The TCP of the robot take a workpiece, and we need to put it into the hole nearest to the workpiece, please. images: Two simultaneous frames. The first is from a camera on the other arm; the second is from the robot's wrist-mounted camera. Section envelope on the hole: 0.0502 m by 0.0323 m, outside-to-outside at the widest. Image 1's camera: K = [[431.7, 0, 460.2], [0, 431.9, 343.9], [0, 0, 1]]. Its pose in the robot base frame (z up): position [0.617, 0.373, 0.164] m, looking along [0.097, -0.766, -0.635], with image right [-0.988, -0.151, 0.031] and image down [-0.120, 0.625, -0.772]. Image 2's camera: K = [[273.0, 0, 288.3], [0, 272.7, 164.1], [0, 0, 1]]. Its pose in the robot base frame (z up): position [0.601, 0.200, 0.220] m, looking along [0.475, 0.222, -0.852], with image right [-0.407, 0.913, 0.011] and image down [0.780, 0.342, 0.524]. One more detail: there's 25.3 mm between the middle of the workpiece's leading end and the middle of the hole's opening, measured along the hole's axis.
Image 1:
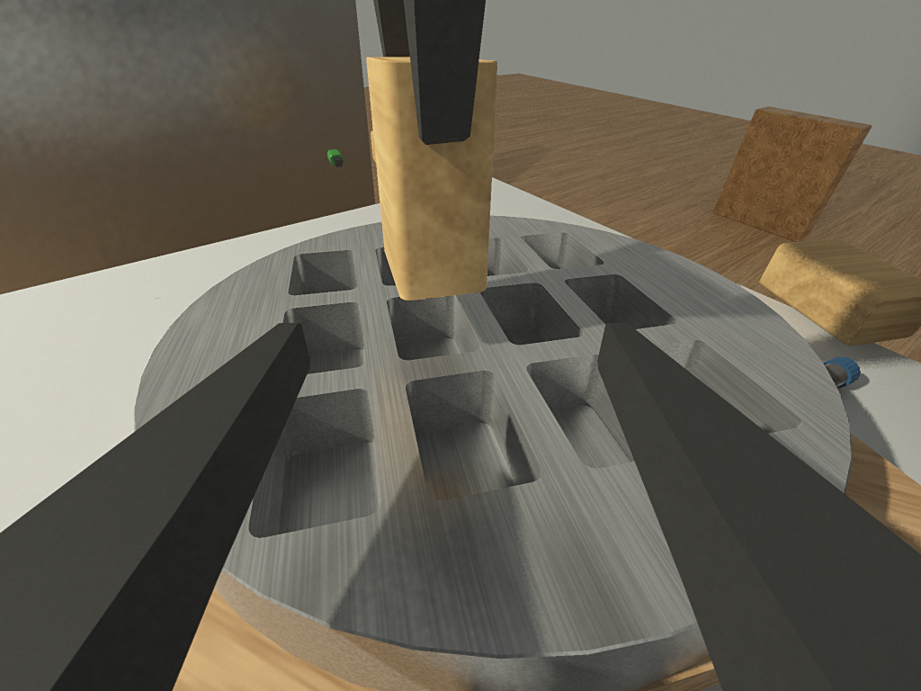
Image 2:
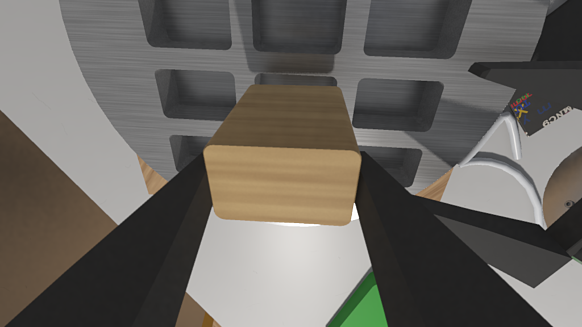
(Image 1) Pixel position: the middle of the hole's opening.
[429, 321]
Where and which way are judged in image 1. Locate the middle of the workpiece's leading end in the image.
[431, 268]
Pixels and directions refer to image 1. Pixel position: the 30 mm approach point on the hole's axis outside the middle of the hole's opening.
[427, 256]
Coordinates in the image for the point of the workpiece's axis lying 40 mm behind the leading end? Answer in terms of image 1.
[428, 159]
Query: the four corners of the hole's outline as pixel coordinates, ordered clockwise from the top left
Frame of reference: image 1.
[385, 298], [453, 291], [482, 350], [399, 361]
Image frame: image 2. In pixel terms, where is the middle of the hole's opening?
[294, 101]
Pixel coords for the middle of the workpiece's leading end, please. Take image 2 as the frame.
[294, 113]
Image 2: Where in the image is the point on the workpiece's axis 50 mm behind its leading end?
[286, 160]
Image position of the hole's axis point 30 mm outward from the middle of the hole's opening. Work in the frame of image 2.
[291, 119]
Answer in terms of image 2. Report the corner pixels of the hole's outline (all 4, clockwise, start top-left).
[254, 72], [338, 76], [332, 127], [256, 122]
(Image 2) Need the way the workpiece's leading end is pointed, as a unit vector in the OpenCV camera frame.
[0.08, -0.52, 0.85]
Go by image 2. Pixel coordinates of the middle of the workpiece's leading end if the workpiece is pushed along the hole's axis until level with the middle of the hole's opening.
[296, 99]
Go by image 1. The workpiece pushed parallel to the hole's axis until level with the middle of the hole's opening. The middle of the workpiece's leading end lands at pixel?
[433, 322]
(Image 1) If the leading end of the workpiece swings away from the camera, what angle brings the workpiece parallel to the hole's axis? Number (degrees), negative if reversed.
0
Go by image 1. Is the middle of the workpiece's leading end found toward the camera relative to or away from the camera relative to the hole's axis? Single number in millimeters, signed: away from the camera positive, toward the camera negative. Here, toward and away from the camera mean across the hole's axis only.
-1
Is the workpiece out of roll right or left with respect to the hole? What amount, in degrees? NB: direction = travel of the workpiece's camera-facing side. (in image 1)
Right, 1°
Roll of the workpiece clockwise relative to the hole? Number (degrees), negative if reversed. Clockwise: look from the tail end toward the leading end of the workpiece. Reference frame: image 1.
-1
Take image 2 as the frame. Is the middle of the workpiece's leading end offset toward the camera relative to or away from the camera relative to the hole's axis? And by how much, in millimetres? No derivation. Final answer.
Toward, 1 mm
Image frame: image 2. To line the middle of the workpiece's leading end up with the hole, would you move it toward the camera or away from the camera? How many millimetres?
Away, 1 mm
